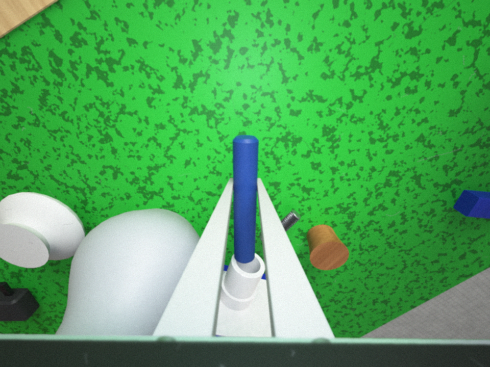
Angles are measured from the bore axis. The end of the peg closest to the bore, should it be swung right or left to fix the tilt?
It should be swung left.
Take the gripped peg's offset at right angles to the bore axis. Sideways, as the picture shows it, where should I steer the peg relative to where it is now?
Further right
